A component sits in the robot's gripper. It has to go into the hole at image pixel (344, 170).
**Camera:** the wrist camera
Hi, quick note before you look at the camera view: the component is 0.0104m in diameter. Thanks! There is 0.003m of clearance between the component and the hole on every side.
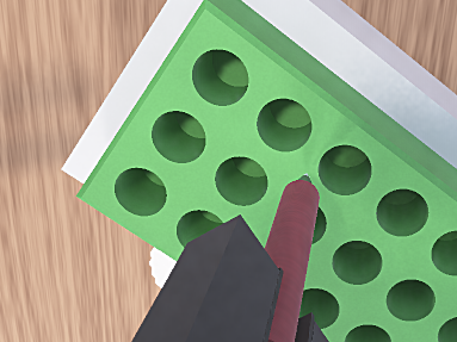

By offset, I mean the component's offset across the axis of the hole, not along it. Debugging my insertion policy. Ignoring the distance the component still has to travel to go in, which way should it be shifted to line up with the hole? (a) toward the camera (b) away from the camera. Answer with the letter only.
a
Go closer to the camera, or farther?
Closer.
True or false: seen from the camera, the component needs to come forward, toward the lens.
True
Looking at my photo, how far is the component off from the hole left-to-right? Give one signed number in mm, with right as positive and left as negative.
-11.3 mm
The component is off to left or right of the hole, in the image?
Left
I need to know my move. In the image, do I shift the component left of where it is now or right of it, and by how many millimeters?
Right of it, 11.3 mm
